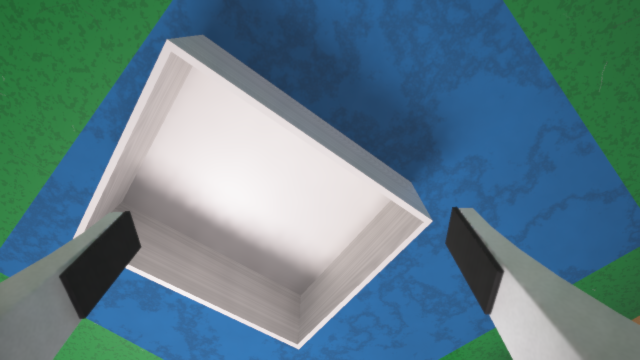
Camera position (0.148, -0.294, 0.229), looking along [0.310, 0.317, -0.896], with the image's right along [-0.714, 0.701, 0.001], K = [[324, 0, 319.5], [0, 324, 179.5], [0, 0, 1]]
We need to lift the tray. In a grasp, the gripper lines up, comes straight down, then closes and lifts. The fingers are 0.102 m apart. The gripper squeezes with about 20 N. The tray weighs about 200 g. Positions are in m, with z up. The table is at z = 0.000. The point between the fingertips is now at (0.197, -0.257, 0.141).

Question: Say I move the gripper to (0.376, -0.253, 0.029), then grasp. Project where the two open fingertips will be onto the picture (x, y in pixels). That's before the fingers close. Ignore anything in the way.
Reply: (92, 279) and (217, 278)

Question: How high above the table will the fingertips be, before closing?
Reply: 0.029 m

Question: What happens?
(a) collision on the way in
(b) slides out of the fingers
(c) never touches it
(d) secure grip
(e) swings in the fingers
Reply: a

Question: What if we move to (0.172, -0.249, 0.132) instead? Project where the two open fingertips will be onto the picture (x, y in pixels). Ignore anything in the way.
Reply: (211, 184) and (516, 180)

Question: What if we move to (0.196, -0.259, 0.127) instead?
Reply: (153, 203) and (434, 199)
